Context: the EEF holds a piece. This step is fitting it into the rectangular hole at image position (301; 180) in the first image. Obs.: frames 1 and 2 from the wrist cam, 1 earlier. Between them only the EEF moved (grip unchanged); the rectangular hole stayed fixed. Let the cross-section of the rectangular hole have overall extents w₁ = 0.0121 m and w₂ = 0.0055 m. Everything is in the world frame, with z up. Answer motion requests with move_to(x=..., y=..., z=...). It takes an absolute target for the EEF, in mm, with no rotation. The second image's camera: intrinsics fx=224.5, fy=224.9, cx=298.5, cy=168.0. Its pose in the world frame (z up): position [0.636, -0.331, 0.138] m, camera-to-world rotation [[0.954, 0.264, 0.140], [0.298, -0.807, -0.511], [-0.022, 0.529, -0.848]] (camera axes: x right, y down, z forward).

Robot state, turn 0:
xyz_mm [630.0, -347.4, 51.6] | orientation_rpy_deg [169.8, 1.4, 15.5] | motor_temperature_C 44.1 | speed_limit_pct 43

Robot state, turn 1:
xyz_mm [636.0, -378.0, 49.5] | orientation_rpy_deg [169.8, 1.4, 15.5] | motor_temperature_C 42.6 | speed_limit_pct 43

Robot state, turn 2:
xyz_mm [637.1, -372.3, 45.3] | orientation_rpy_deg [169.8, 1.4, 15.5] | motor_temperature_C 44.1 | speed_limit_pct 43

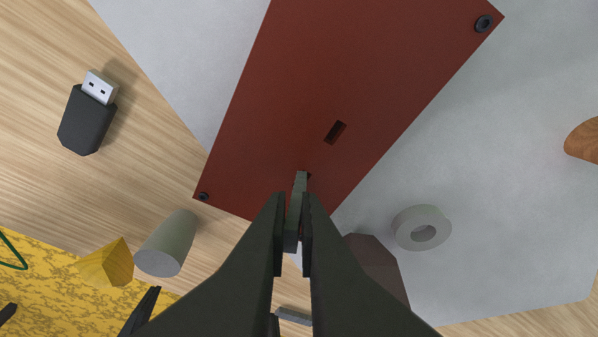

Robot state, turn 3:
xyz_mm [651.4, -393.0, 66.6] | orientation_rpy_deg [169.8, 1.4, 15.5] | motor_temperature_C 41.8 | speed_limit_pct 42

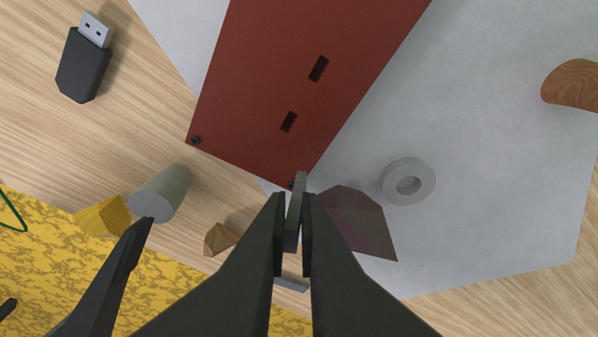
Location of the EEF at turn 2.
[637.1, -372.3, 45.3]

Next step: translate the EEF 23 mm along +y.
move_to(x=651.4, y=-370.0, z=66.6)
